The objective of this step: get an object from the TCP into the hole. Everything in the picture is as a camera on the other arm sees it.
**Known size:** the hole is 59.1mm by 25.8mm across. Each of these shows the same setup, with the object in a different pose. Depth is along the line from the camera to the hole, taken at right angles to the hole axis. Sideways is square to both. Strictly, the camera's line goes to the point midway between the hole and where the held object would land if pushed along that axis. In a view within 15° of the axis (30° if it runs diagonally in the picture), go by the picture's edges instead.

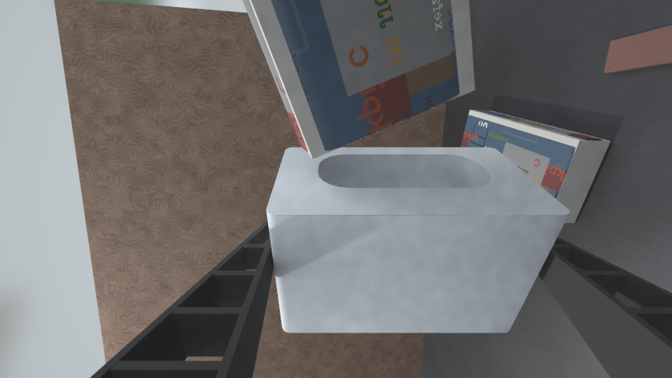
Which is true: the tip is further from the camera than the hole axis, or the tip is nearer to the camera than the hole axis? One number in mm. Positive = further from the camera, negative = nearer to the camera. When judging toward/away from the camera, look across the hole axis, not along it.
+2.7
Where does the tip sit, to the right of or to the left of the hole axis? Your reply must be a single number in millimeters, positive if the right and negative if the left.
-9.3
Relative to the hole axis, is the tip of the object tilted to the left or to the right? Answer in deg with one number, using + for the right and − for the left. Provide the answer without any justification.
+18
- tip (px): (380, 117)

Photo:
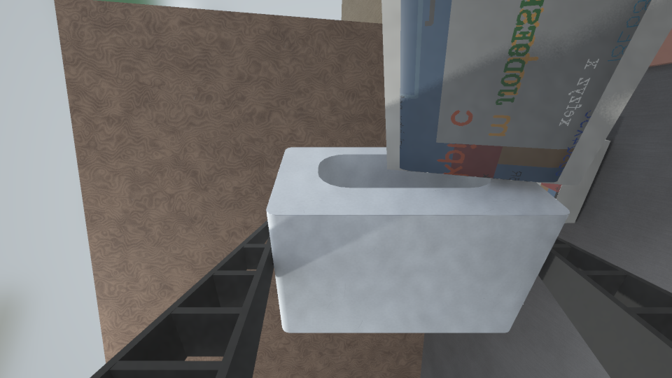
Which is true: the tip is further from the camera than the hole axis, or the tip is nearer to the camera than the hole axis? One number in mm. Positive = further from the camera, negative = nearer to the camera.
+8.9
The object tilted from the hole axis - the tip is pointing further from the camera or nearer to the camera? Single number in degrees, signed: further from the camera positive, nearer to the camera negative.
+16
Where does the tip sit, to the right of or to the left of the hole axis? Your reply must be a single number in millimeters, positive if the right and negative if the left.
+21.9
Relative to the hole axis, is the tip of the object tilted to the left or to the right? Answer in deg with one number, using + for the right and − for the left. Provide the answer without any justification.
+4
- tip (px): (471, 155)

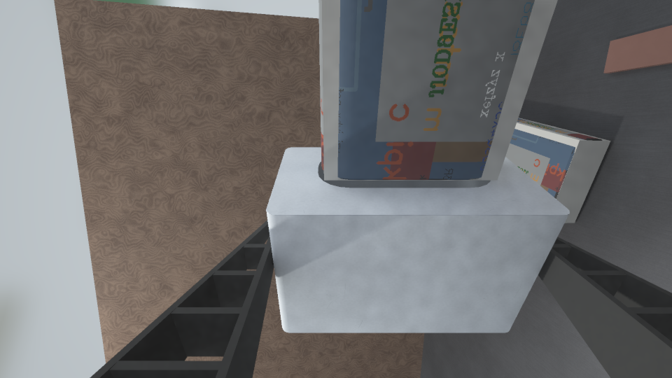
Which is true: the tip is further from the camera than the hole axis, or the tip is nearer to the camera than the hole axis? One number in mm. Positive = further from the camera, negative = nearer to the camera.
0.0
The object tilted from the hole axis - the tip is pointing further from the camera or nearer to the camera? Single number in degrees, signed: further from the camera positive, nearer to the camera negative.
0
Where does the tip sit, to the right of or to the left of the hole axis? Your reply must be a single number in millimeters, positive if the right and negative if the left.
0.0
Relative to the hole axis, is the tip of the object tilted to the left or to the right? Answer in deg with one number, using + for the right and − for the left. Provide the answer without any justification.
0
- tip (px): (402, 165)
